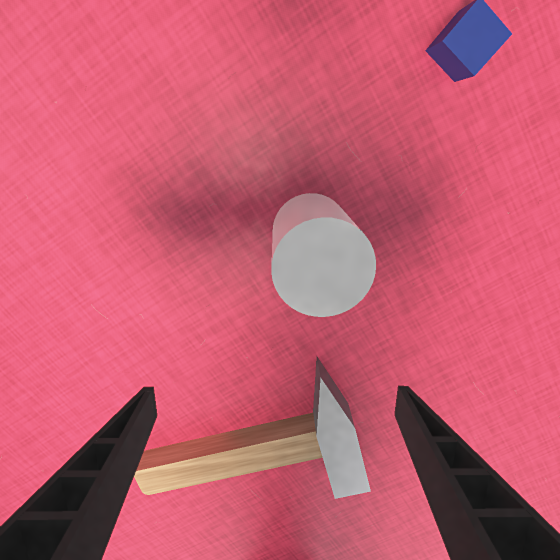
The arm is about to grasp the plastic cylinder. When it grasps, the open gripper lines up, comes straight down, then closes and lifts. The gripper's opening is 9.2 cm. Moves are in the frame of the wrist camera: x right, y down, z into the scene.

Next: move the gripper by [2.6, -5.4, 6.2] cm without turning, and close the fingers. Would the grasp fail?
No.

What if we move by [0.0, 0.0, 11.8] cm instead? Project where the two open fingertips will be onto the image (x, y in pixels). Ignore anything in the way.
[210, 347] and [345, 347]

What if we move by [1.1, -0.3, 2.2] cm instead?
[196, 377] and [406, 377]

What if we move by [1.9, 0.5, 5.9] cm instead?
[225, 377] and [398, 376]

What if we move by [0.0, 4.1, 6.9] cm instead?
[194, 437] and [359, 436]
